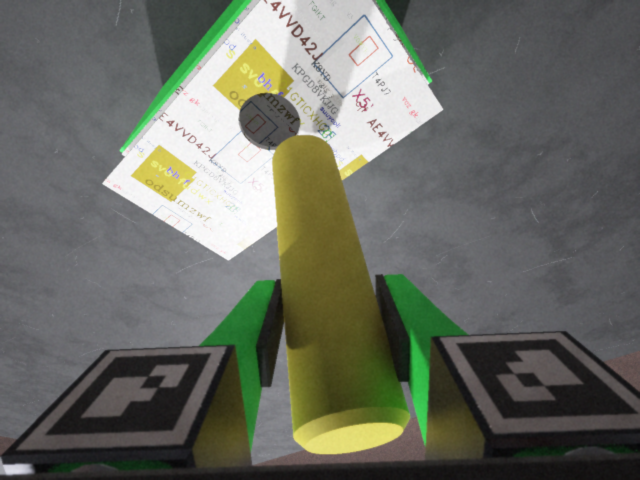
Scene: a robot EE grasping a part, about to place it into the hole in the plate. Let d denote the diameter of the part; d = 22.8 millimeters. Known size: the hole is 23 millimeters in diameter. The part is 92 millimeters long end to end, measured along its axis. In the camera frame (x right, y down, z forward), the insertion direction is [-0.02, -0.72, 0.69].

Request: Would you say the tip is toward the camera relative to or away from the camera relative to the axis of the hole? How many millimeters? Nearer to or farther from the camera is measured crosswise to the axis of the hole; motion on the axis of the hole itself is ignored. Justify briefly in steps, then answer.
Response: Tip at (303, 159), hole at (269, 123)
Gap along the axis ≈ 13.0 mm
Pushed straight in, it lands at (303, 141)
Its miss has a component of 13.2 px away from the camera
Scale that way ≈ 2.41 px/mm
Offset = 13.2 / 2.41 = 5.5 mm
=> away, 5.5 mm

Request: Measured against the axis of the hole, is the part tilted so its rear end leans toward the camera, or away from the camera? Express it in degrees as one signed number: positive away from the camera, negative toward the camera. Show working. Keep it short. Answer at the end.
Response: Tip at (303, 159)
50 mm back along its center line: (322, 266)
If it were straight, that would be at (300, 265)
The difference has a component of 0.2 px away from the camera
At about 2.45 px/mm, that's 0.2 / 2.45 = 0.1 mm
Its rear end leans asin(0.1 / 50) = 0° that way
=> 0

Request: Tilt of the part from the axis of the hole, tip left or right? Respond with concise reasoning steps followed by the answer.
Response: Tip at (303, 159)
50 mm back along its center line: (322, 266)
If it were straight, that would be at (300, 265)
The difference has a component of 22.3 px right
At about 3.73 px/mm, that's 22.3 / 3.73 = 6.0 mm
Its rear end leans asin(6.0 / 50) = 7° that way, so its tip points left
=> left

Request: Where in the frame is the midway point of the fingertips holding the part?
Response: (330, 292)

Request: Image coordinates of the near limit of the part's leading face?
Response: (306, 136)

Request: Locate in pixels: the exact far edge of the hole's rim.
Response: (268, 150)

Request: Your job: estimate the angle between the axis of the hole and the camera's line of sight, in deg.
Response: 28°

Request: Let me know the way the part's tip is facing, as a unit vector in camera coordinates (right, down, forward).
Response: [-0.14, -0.73, 0.67]
